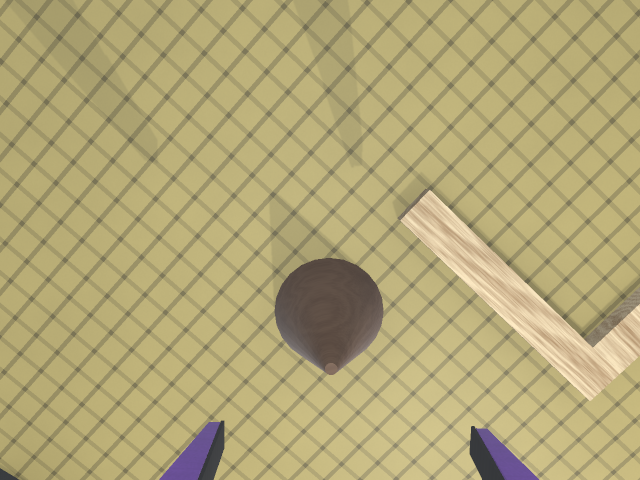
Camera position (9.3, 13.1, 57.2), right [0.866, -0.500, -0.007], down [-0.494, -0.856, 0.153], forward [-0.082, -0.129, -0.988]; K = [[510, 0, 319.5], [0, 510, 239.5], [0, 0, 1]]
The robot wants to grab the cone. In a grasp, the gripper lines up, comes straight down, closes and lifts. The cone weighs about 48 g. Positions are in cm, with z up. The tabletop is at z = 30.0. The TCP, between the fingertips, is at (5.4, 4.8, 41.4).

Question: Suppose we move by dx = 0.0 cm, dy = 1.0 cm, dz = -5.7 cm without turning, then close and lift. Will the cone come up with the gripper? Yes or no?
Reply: Yes

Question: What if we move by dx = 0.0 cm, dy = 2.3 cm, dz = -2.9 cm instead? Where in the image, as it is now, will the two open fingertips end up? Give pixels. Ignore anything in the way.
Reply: (207, 346) and (421, 351)

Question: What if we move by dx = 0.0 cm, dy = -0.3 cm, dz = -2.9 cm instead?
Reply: (242, 401) and (452, 405)

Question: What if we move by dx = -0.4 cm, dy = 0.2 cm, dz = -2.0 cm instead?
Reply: (222, 406) and (442, 411)

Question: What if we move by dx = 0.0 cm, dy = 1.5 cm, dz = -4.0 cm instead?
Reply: (224, 353) and (425, 357)
